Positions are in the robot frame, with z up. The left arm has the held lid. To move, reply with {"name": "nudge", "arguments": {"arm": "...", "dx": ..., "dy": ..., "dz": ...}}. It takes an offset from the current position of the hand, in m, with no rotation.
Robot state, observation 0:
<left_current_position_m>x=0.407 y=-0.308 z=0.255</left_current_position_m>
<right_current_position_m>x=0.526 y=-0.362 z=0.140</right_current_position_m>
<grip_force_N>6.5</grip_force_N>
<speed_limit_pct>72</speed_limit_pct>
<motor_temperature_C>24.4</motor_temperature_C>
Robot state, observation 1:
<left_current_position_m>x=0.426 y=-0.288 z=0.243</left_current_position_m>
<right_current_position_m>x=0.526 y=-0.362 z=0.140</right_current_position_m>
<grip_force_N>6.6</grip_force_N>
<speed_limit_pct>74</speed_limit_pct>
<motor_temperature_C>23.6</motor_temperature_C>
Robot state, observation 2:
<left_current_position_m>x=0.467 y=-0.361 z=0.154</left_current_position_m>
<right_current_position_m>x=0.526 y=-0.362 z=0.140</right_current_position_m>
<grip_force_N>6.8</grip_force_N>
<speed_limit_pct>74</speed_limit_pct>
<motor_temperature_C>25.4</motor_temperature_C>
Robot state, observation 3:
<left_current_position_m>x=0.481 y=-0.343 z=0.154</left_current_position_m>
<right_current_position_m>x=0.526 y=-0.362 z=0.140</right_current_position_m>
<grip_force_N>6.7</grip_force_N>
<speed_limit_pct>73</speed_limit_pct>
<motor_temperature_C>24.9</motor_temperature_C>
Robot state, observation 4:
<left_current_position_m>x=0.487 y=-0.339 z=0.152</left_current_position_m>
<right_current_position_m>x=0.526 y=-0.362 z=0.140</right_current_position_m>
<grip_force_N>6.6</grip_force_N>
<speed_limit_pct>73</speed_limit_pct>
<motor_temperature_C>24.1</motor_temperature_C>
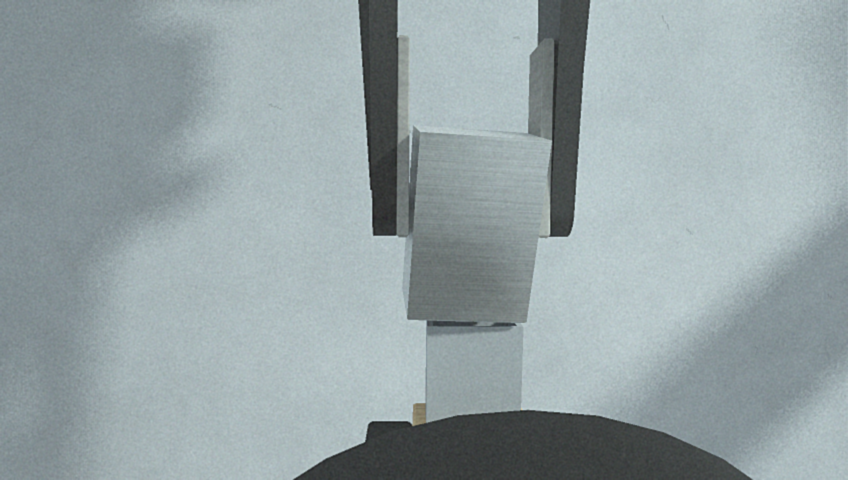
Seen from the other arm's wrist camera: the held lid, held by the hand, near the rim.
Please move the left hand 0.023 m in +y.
{"name": "nudge", "arguments": {"arm": "left", "dx": 0.000, "dy": 0.023, "dz": 0.000}}
